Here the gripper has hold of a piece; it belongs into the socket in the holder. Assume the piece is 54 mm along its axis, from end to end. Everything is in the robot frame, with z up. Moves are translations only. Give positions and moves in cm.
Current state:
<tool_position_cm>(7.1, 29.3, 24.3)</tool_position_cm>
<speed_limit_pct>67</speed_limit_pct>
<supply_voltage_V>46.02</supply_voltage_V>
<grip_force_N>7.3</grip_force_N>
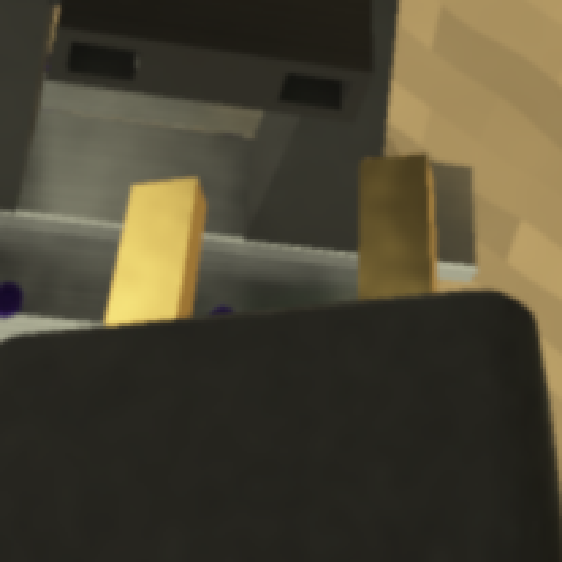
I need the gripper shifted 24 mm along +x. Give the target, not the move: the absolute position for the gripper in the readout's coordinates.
(9.5, 29.3, 24.3)
